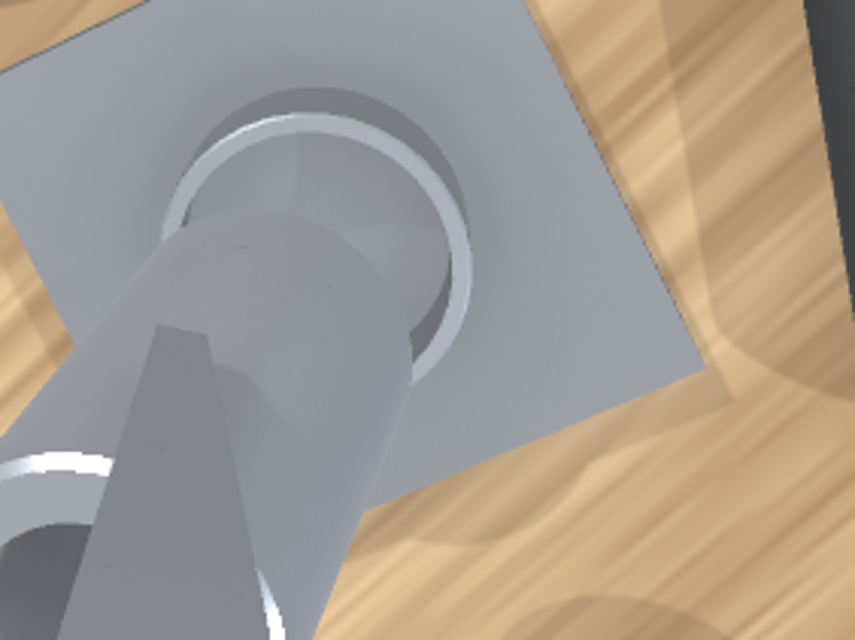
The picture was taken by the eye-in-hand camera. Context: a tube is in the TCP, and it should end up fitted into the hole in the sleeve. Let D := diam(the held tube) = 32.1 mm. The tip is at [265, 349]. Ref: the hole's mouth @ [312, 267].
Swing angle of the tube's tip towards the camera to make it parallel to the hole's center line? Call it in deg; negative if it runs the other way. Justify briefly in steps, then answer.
Tip at [265, 349]
10 mm back along its center line: [242, 388]
If it were straight, that would be at [257, 382]
The difference has a component of 10.3 px farther from the camera
At about 9.22 px/mm, that's 10.3 / 9.22 = 1.1 mm
Its back end leans asin(1.1 / 10) = 6° that way, so its tip points closer to the camera
Answer: -6
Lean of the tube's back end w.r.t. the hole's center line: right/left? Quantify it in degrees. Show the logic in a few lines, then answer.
Tip at [265, 349]
10 mm back along its center line: [242, 388]
If it were straight, that would be at [257, 382]
The difference has a component of 14.1 px left
At about 9.74 px/mm, that's 14.1 / 9.74 = 1.4 mm
Its back end leans asin(1.4 / 10) = 8° that way, so its tip points right
Answer: left, 8°
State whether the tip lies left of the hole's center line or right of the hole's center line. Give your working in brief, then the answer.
Tip at [265, 349], hole at [312, 267]
Gap along the axis ≈ 32.4 mm
Pushed straight in, it lands at [286, 260]
Its miss has a component of 26.5 px left
Scale that way ≈ 8.07 px/mm
Offset = 26.5 / 8.07 = 3.3 mm
Answer: left
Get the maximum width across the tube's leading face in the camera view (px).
300 px
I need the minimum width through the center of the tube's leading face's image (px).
261 px
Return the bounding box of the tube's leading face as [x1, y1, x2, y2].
[126, 208, 412, 485]
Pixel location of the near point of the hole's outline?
[340, 135]
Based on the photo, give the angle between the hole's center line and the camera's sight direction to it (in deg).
18°
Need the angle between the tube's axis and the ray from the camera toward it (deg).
28°
